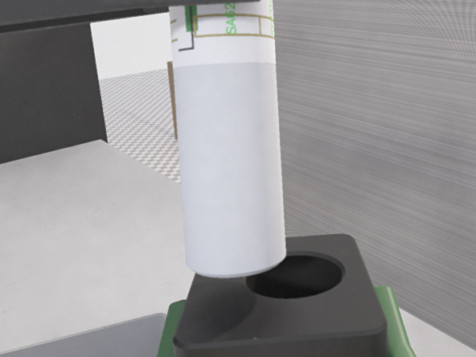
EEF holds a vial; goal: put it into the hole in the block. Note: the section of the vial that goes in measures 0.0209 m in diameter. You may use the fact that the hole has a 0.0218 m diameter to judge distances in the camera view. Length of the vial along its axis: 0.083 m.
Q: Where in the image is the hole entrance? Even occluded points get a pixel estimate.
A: [293, 272]
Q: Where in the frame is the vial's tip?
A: [236, 261]
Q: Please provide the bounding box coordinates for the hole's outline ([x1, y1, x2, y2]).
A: [245, 252, 342, 296]
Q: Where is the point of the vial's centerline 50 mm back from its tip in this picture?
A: [222, 23]
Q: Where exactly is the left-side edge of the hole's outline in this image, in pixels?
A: [245, 277]
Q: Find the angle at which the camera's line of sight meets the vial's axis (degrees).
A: 72°
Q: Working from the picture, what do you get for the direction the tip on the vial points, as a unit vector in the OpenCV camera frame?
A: [0.05, 1.00, 0.05]
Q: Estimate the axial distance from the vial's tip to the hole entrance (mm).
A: 6 mm
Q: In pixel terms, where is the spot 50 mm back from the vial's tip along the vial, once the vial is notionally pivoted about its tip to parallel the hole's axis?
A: [217, 20]
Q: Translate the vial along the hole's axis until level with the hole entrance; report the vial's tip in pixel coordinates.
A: [239, 289]
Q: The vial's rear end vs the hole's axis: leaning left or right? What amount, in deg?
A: Right, 1°
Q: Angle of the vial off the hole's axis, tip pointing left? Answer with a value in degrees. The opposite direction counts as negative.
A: 1
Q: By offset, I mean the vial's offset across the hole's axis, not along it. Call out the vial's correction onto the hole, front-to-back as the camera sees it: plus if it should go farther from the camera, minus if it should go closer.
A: +5 mm
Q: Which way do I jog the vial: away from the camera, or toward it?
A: away
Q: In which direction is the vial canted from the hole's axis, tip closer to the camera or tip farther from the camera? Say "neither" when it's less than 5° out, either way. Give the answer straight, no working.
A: Closer
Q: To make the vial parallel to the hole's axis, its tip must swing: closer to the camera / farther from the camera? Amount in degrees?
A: Farther, 7°
